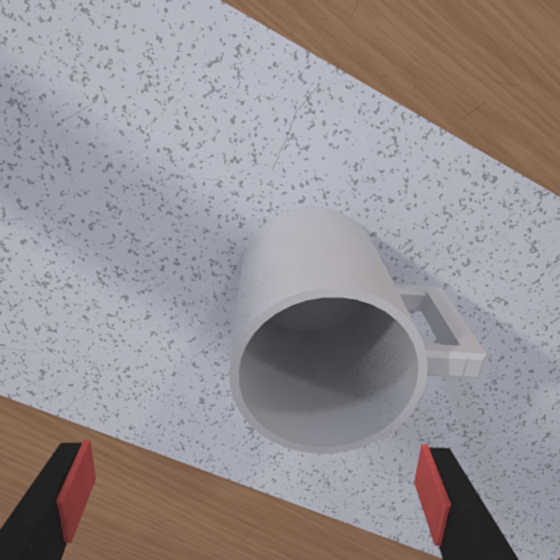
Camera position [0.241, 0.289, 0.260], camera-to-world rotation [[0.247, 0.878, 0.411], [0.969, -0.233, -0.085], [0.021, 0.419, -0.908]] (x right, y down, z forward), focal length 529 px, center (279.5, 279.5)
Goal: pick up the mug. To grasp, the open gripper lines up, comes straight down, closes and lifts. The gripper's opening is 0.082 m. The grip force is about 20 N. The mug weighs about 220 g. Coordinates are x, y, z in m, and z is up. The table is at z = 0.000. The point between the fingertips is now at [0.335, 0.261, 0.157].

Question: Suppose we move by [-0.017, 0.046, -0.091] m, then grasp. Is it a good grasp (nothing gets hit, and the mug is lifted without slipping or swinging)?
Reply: No
